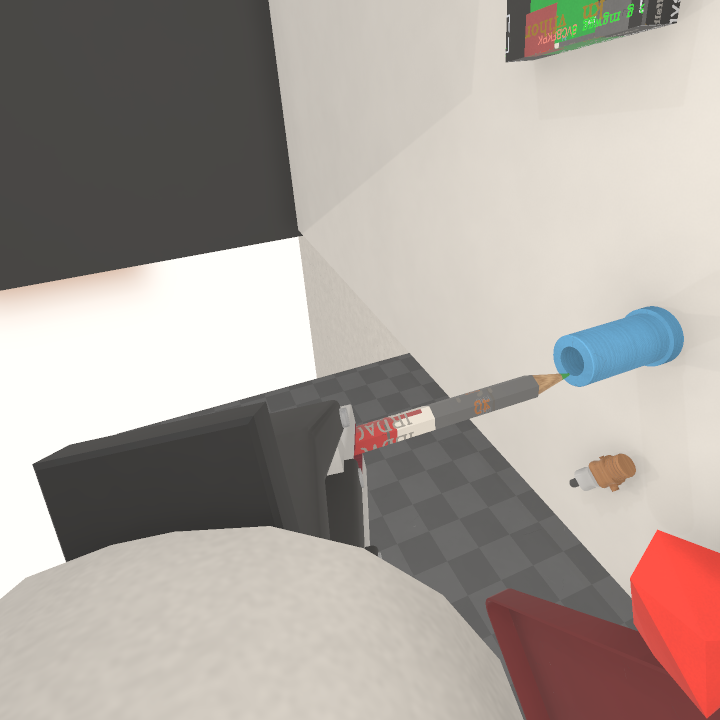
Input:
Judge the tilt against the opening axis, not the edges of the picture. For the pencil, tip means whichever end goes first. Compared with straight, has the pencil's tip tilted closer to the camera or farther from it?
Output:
Closer to the camera.
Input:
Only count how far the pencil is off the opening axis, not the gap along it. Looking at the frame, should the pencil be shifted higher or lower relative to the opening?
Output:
Higher
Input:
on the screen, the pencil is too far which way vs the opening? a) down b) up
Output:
a
